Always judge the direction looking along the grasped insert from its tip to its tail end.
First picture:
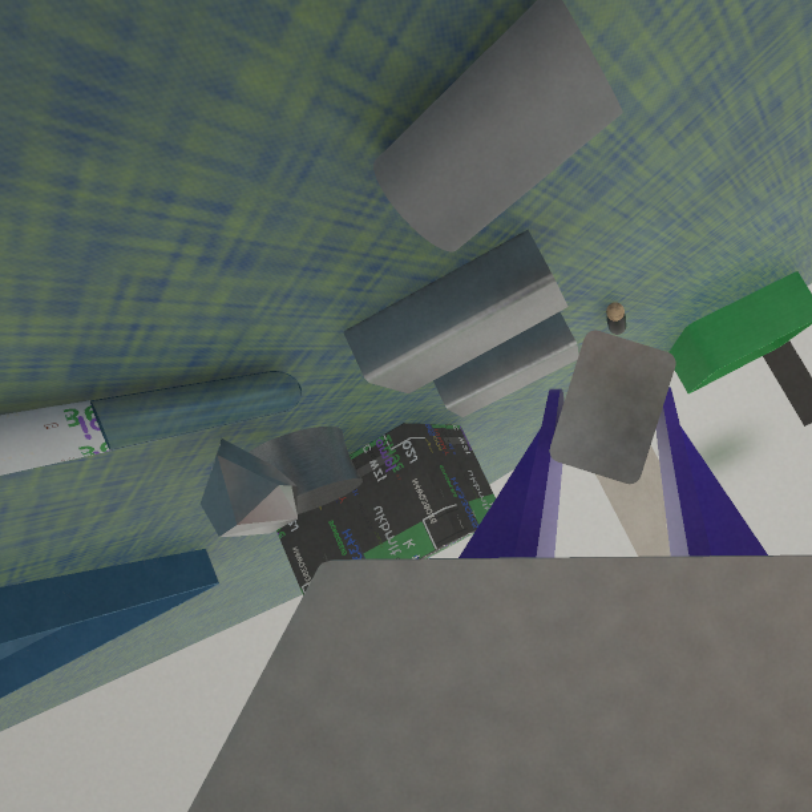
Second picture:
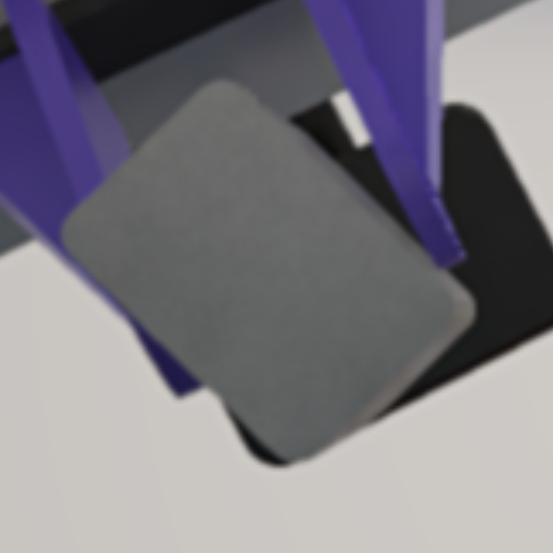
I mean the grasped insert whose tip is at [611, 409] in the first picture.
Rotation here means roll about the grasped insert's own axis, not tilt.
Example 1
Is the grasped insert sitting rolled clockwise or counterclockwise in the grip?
Counterclockwise
